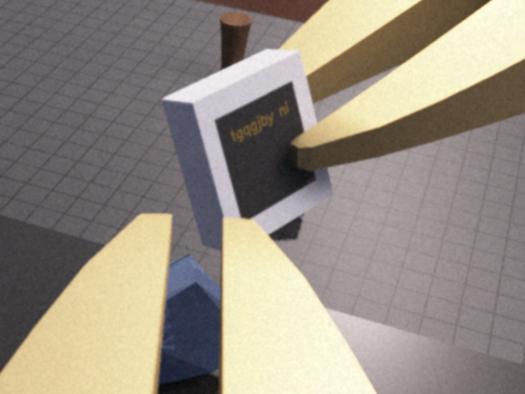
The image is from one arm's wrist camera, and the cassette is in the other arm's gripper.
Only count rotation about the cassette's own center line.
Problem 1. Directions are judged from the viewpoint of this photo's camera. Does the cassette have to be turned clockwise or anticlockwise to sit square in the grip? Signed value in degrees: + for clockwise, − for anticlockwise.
22.0

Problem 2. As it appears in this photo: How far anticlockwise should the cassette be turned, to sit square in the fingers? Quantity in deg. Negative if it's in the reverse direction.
-22.0
